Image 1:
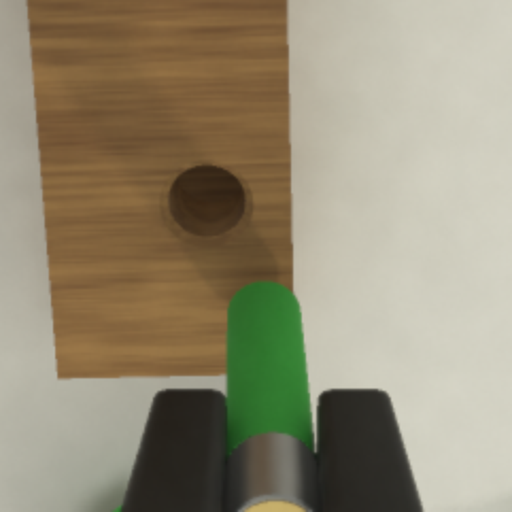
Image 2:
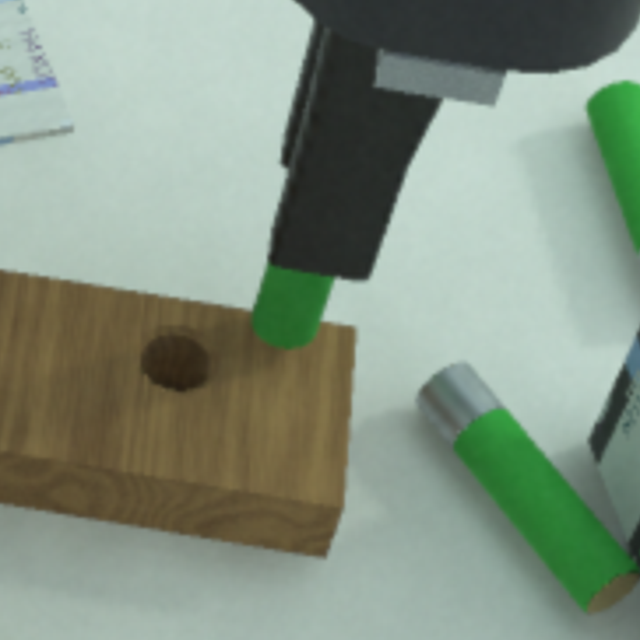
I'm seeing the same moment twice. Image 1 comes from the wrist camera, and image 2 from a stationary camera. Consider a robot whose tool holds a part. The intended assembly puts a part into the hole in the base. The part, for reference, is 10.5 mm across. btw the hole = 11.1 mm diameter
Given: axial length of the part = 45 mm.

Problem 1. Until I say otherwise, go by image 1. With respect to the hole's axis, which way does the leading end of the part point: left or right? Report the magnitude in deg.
Left, 1.9°
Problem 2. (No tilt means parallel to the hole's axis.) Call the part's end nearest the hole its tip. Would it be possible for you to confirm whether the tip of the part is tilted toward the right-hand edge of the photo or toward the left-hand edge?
It is tilted toward the left-hand edge.
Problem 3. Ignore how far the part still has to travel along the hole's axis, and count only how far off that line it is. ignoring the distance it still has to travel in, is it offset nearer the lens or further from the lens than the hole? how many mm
further from the lens, 15 mm
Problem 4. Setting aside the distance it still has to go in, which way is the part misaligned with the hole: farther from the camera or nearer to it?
Farther
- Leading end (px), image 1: (264, 312)
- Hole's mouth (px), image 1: (206, 204)
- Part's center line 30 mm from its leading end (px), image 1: (270, 451)
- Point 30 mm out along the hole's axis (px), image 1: (191, 314)
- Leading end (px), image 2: (283, 324)
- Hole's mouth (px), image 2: (176, 358)
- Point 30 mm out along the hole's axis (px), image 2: (207, 235)
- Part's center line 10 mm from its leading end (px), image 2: (296, 283)
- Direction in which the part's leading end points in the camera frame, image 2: [-0.06, 0.62, 0.78]
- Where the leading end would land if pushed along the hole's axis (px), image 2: (280, 335)
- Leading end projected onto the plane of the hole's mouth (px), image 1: (264, 302)
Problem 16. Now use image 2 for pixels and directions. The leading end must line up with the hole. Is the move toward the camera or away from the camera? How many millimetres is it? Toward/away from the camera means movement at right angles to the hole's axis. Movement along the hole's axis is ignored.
Toward, 10 mm
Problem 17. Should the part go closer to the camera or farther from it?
Closer
